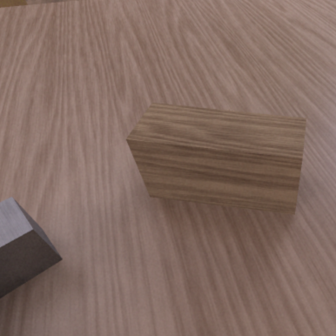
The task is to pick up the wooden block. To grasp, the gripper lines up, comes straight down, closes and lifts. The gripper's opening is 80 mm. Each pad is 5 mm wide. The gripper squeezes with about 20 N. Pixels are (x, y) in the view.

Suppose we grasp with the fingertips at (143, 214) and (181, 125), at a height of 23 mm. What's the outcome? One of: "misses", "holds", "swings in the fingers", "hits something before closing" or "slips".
holds
